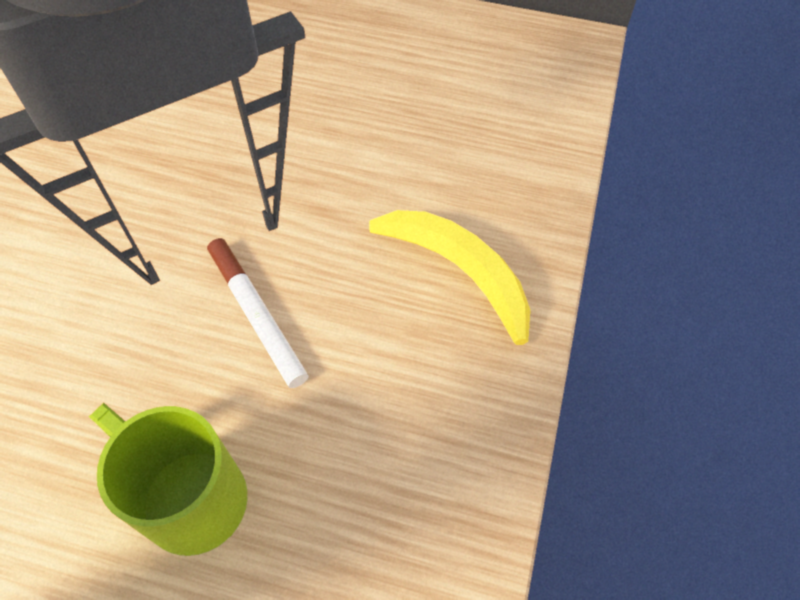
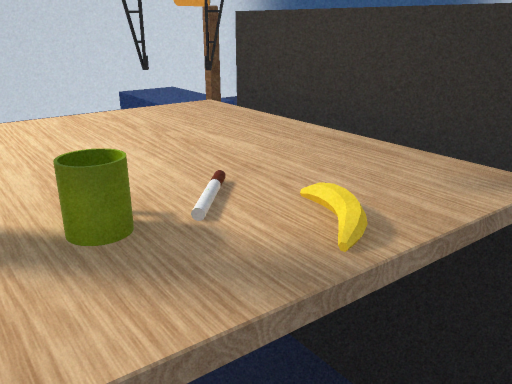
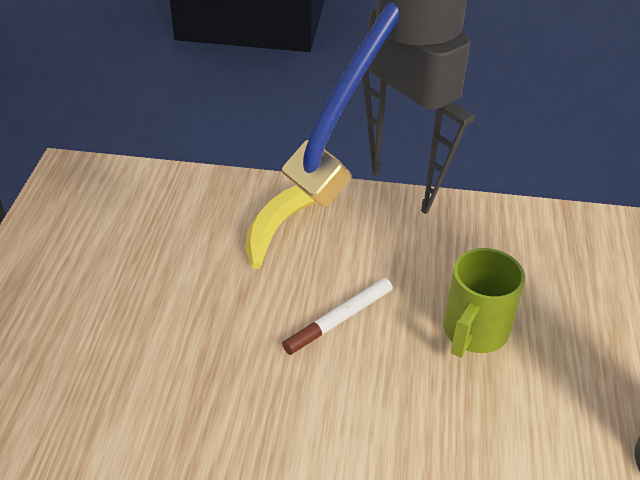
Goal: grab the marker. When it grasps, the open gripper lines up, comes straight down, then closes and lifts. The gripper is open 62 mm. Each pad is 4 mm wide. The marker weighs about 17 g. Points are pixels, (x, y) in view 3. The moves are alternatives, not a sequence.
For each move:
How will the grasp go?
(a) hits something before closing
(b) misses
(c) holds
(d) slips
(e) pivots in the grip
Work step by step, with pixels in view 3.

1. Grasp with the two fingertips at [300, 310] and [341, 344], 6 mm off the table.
Way in: clear.
The fingers overlap it by 10 mm from their tips.
Width at the pads: 15 mm
Once gripped, the pads press on it head-on.
Weight: about 17 g
Center of mass: [338, 315], 24 mm horizontally from the middle of where it's gripped
The pads can hold that.
Answer: c

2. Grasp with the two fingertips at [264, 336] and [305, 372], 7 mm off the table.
Way in: clear.
Between the pads: nothing. They close 4 mm to the side of it.
Answer: b
